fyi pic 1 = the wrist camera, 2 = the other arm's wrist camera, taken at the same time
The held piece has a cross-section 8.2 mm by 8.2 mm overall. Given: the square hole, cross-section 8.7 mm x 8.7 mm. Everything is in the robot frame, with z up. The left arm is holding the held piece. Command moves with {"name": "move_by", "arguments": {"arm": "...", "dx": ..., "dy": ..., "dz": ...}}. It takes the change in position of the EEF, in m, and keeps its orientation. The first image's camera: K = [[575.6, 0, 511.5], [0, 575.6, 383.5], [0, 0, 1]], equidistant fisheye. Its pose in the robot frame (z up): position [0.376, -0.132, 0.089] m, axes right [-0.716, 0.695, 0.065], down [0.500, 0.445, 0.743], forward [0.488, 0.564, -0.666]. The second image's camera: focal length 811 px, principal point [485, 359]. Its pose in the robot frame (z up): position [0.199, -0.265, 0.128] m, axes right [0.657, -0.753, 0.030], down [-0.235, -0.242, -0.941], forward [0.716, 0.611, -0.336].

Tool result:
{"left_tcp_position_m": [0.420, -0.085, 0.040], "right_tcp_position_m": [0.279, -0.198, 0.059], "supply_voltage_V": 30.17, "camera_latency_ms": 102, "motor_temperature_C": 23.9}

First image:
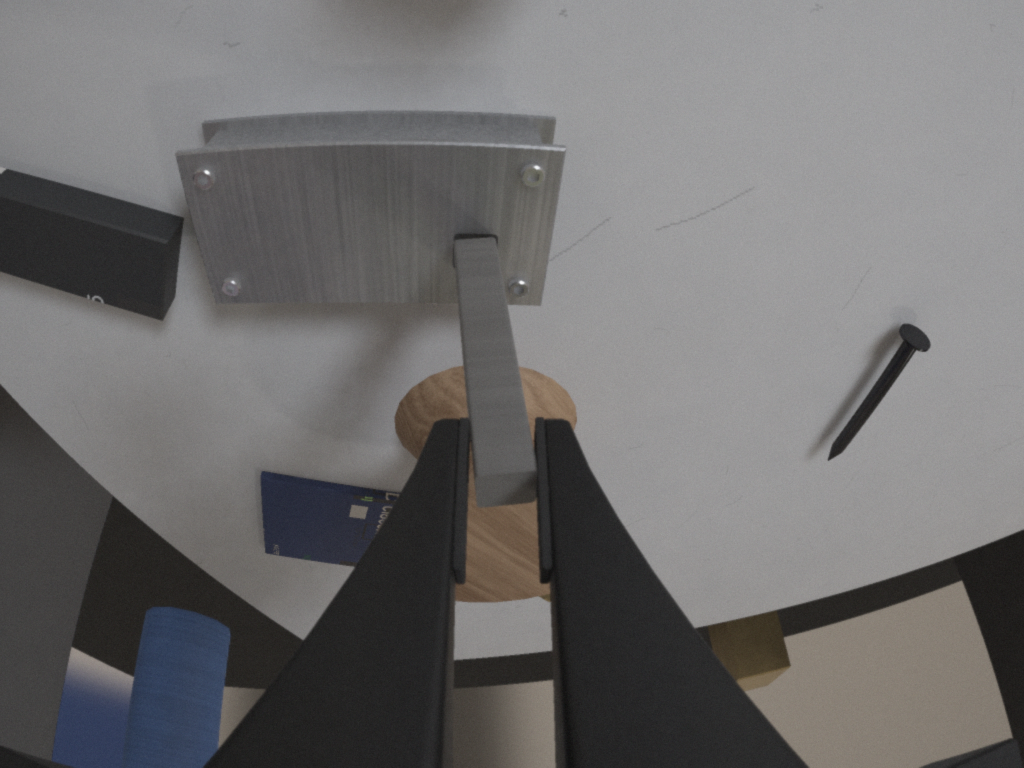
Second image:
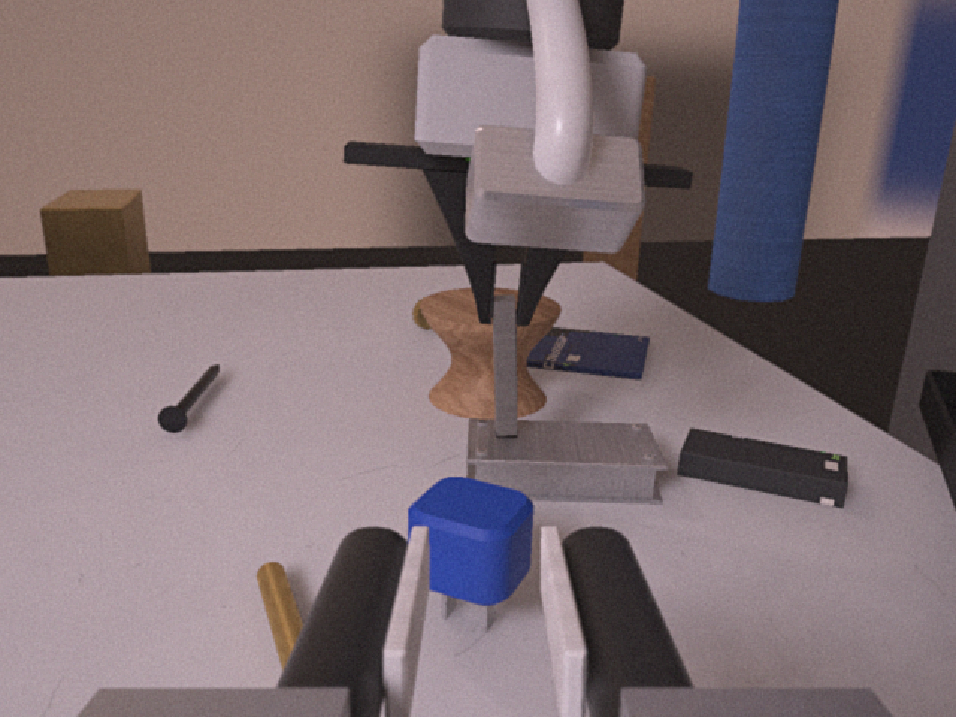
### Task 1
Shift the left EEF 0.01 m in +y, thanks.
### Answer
{"name": "move_by", "arguments": {"arm": "left", "dx": 0.000, "dy": 0.010, "dz": 0.000}}

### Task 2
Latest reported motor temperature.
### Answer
23.9 C

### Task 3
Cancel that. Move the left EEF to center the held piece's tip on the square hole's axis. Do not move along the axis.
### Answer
{"name": "move_by", "arguments": {"arm": "left", "dx": 0.000, "dy": 0.000, "dz": 0.000}}
